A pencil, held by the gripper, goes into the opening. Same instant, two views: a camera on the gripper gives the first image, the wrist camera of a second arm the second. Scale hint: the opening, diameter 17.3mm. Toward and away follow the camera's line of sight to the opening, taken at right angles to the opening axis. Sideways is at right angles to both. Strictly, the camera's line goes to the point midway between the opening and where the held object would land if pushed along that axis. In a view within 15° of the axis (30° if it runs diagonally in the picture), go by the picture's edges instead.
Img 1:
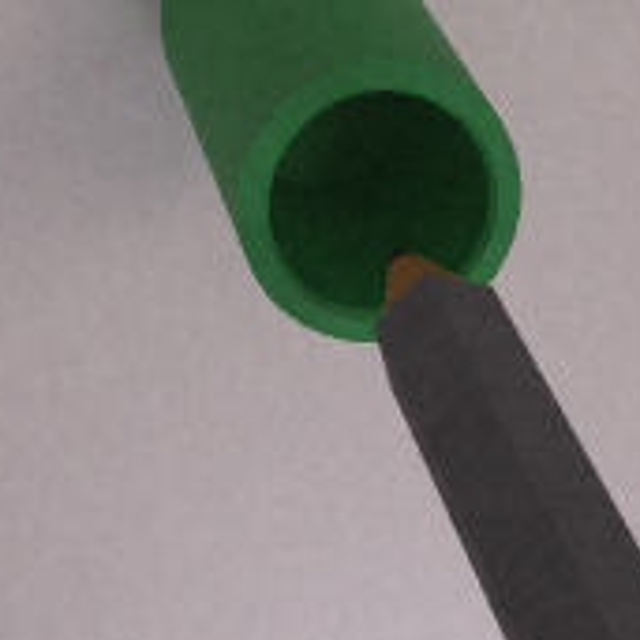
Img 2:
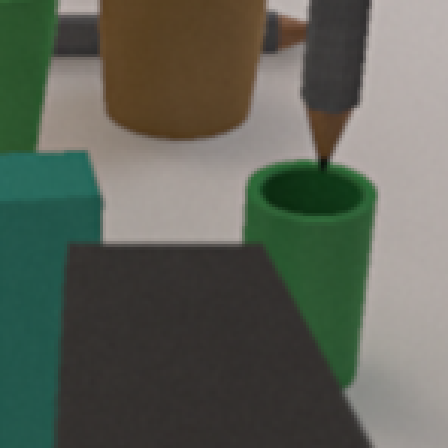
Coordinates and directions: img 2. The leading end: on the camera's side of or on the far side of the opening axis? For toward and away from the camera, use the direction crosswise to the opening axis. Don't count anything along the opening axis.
far side

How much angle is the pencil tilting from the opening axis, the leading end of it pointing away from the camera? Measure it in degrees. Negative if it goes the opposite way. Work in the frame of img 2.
0
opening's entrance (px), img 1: x=382, y=208
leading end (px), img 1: x=398, y=252
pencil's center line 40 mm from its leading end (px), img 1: x=548, y=549
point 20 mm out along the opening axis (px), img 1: x=450, y=337
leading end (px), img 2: x=322, y=170
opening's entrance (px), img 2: x=311, y=190
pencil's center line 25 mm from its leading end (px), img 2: x=336, y=35
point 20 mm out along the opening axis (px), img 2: x=322, y=83
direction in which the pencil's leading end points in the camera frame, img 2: [0.01, 0.83, 0.56]
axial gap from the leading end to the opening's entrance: 3.1 mm
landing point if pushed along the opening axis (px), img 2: x=320, y=186
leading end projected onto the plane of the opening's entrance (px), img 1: x=388, y=234
